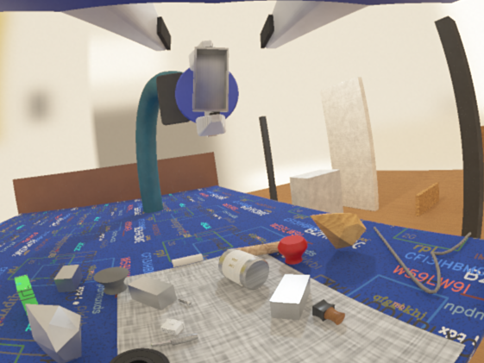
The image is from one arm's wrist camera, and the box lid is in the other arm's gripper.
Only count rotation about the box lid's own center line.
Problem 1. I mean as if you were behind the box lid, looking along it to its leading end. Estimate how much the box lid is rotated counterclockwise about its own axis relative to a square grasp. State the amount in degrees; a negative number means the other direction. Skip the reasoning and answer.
8
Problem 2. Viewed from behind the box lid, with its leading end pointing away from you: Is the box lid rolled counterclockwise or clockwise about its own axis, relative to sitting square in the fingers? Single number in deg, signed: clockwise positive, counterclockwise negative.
-8
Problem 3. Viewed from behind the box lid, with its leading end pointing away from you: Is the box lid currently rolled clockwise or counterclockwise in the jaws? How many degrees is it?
counterclockwise, 8°
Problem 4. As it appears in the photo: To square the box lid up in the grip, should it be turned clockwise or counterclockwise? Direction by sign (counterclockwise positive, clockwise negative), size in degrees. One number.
8
